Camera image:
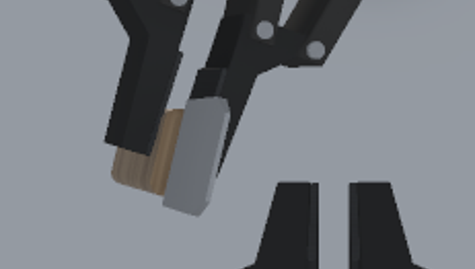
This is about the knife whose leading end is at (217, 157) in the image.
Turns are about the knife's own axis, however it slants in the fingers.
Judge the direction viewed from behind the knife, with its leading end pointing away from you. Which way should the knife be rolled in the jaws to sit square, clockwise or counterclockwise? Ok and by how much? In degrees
Counterclockwise, 4 degrees

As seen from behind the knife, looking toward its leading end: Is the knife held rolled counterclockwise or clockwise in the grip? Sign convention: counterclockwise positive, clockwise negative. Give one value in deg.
-4

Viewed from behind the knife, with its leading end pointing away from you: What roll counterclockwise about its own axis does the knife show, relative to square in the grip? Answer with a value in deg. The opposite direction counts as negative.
-4
